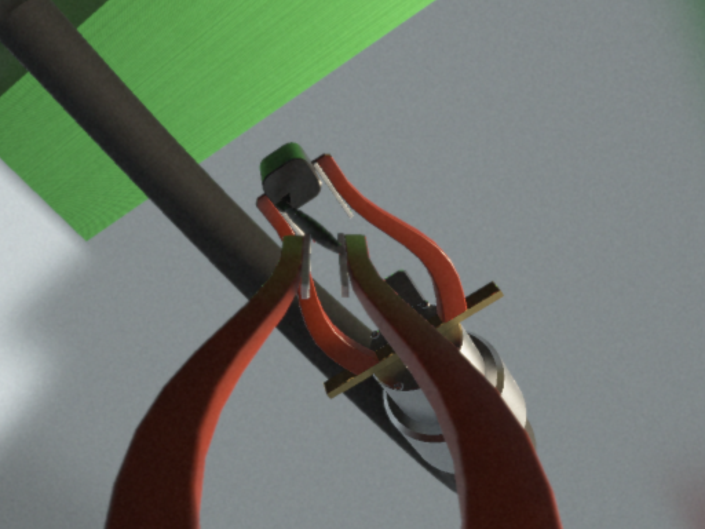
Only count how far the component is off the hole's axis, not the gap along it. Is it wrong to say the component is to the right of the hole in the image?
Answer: Yes
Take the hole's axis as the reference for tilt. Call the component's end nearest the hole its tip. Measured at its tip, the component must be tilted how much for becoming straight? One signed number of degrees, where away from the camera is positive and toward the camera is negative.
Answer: -6°
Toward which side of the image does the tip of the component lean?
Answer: Left
